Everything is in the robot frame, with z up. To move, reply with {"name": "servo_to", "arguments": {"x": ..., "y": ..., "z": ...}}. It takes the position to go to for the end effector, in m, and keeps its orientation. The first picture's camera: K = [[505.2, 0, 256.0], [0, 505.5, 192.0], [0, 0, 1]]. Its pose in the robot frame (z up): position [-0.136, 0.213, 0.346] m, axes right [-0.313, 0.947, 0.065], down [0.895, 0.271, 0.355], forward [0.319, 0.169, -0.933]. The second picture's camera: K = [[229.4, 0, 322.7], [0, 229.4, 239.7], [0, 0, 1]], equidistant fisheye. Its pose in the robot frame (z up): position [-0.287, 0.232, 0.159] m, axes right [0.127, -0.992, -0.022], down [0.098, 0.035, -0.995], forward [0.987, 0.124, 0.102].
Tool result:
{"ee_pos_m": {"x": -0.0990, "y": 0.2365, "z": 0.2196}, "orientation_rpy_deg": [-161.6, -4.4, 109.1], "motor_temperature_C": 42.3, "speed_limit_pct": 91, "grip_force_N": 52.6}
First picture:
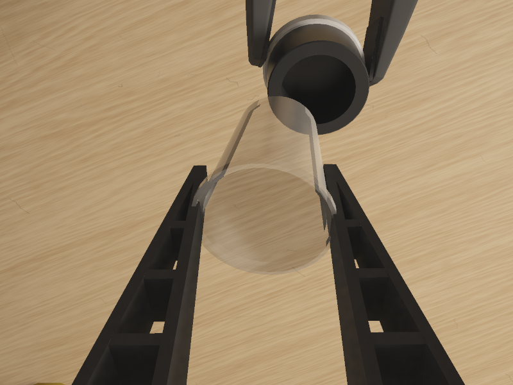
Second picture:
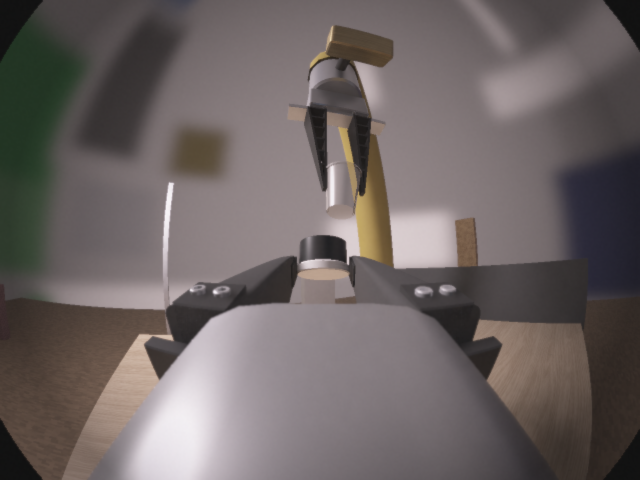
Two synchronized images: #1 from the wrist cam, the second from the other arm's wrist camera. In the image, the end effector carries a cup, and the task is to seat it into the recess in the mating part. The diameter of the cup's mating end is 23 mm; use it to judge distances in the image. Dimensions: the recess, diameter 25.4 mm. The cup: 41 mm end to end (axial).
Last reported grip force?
52.6 N

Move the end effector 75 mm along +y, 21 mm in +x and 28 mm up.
{"name": "servo_to", "arguments": {"x": -0.0780, "y": 0.3115, "z": 0.2476}}
